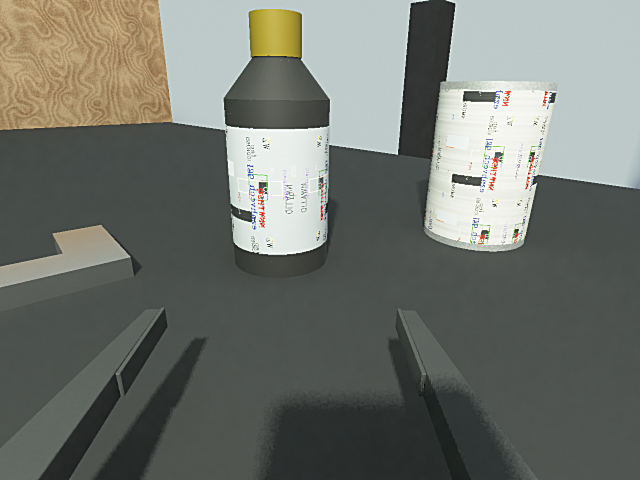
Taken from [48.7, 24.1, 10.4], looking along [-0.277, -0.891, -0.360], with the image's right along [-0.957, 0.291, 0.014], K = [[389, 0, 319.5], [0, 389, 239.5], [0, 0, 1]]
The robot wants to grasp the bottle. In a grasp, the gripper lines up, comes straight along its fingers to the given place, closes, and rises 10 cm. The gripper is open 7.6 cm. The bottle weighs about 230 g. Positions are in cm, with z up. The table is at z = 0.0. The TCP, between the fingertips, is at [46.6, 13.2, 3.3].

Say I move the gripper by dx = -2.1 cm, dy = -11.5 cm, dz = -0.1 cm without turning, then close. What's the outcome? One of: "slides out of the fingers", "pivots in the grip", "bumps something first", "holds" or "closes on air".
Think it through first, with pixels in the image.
Open fingertips: [214, 214] and [339, 215]
Their height above the table: 3.2 cm
Way in: clear.
The fingers overlap it by 2.2 cm from their tips.
Width at the pads: 5.6 cm
Once gripped, the pads press on it about 15° from head-on.
Weight: about 230 g
Center of mass: [279, 169]
The pads can hold that.
Answer: holds

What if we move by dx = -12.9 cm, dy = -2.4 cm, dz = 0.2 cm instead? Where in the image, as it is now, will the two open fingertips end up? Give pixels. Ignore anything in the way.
[459, 246] and [617, 247]

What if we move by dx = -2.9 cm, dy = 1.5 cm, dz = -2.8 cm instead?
[265, 397] and [485, 397]

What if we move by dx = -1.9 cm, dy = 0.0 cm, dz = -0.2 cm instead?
[226, 313] and [445, 314]

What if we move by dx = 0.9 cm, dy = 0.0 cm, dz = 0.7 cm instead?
[133, 302] and [372, 303]

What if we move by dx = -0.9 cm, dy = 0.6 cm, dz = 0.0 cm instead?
[195, 322] and [430, 323]

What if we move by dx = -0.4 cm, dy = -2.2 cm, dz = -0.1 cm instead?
[180, 287] and [377, 288]
